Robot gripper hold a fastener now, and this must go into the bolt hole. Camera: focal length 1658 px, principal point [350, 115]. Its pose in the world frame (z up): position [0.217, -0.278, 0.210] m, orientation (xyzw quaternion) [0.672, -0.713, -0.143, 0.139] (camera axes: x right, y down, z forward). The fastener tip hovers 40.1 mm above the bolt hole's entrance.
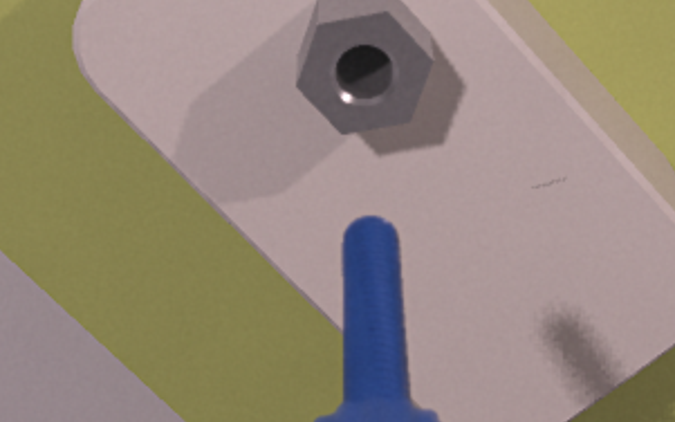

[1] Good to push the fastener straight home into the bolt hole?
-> No. Shift the fastener 1 mm away from the camera. Then push it straight in.

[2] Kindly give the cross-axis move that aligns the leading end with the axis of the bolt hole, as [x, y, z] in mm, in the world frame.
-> [-0.6, 0.0, 0.0]

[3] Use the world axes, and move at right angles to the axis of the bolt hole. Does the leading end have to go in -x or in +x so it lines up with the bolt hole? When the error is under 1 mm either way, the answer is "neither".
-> neither

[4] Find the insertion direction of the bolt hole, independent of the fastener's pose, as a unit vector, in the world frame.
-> [0.00, 0.00, -1.00]

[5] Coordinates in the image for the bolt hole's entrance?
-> [364, 74]

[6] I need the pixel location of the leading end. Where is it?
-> [370, 239]

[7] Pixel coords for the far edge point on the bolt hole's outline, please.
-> [365, 101]

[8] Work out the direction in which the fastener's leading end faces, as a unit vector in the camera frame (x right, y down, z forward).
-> [-0.01, -0.39, 0.92]

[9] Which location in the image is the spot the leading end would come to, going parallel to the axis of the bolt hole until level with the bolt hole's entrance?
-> [364, 68]

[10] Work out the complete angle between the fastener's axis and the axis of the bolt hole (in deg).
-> 0 degrees
